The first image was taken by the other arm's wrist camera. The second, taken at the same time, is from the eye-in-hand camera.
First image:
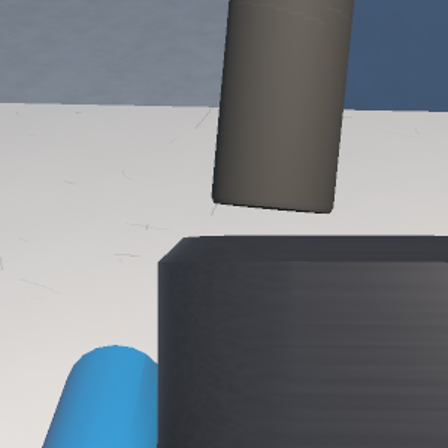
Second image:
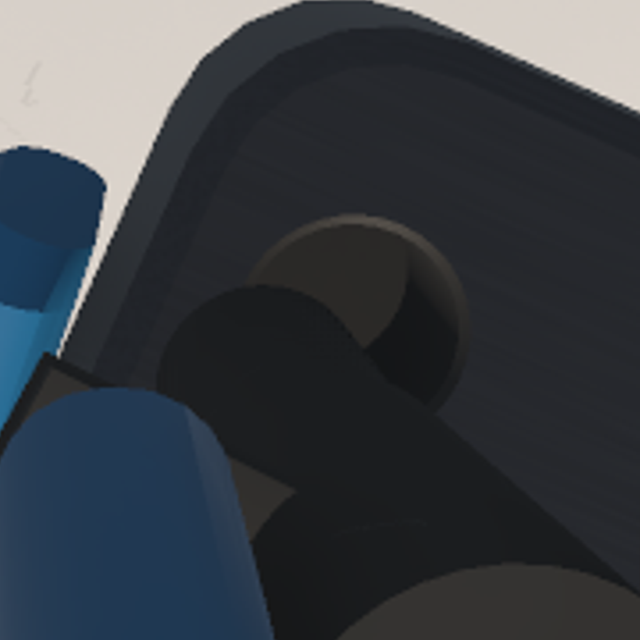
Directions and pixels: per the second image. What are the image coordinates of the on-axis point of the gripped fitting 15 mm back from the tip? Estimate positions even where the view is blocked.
[331, 505]
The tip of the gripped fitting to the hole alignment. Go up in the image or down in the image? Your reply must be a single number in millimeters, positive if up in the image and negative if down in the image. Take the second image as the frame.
1.5
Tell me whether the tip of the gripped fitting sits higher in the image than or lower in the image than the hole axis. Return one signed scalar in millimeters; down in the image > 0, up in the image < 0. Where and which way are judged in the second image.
1.5
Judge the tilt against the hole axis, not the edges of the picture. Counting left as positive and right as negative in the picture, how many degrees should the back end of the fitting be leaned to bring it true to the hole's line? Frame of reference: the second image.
4°
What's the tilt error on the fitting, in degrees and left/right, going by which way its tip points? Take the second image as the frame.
4° left
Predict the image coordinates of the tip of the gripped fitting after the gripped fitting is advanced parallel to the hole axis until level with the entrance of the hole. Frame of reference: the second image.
[253, 373]
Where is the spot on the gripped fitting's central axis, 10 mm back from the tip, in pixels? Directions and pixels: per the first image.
[288, 37]
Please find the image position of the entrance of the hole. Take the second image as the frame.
[351, 333]
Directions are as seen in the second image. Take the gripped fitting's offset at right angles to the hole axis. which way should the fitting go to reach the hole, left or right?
right
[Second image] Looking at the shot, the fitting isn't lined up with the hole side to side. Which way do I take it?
Right
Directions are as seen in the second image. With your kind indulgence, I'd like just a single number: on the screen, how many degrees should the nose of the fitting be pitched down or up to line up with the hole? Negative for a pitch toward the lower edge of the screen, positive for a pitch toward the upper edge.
-3°
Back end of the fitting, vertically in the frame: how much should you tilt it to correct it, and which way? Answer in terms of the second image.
3°, up
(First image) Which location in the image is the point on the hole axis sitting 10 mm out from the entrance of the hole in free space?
[317, 81]
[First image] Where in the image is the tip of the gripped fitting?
[271, 208]
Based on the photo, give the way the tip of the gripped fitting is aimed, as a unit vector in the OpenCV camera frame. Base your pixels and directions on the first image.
[-0.09, 0.99, 0.12]
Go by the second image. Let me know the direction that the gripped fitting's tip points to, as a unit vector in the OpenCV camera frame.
[-0.07, -0.25, 0.97]
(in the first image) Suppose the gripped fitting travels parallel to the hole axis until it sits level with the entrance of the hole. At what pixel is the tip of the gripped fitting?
[271, 244]
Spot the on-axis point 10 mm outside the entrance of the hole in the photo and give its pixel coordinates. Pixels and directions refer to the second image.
[384, 386]
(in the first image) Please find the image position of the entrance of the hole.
[315, 246]
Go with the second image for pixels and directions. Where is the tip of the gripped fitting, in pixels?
[258, 385]
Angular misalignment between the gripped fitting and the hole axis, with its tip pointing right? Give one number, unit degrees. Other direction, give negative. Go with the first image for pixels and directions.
-5
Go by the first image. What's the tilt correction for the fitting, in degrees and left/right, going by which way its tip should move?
5° right
